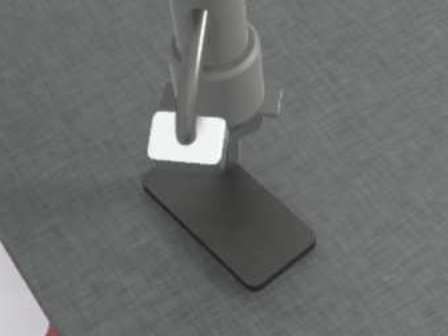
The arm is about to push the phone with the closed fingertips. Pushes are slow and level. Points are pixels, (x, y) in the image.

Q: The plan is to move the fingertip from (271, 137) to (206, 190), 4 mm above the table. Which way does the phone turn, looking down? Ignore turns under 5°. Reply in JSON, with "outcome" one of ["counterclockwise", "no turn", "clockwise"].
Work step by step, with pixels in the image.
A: In the image, it goes mostly left.
The center of mass is at (227, 210).
The push's line passes above the center of mass.
Pushing left, above the center of mass, turns it counterclockwise.
Answer: {"outcome": "counterclockwise"}
